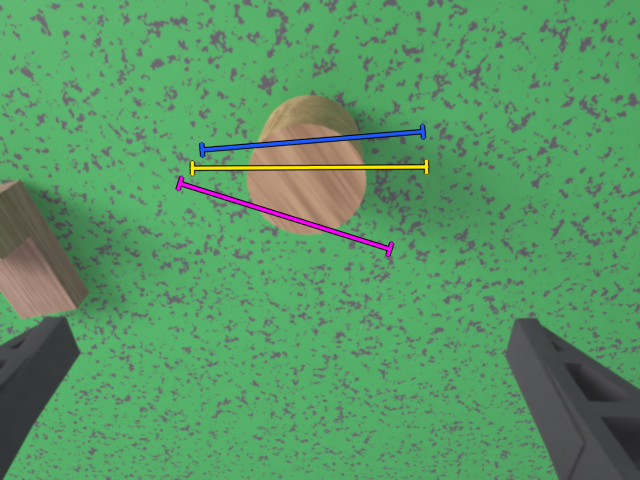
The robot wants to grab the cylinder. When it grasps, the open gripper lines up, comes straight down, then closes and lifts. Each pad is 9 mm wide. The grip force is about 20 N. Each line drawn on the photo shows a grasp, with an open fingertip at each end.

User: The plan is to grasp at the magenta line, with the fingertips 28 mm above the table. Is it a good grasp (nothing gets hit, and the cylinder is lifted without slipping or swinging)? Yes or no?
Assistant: No
